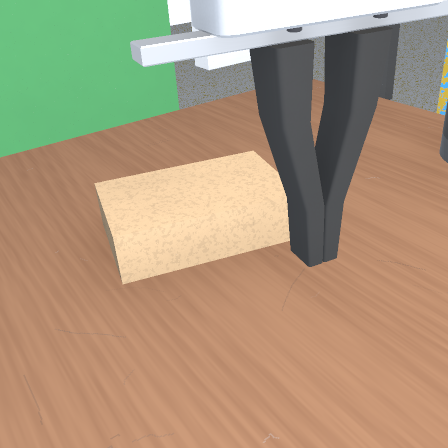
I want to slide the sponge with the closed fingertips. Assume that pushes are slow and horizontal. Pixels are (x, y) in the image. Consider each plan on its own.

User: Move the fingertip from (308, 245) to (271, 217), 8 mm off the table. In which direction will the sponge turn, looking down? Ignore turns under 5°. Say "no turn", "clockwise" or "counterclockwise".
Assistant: counterclockwise

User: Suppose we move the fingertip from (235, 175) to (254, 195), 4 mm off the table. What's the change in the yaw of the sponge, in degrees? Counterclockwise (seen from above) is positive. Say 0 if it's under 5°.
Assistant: -16

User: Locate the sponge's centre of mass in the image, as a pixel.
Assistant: (195, 210)

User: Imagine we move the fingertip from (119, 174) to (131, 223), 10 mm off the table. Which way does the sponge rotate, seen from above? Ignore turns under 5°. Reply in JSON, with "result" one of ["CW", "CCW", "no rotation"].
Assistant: {"result": "CCW"}

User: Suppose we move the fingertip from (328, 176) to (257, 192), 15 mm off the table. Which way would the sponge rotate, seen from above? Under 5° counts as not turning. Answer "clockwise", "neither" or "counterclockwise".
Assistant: neither
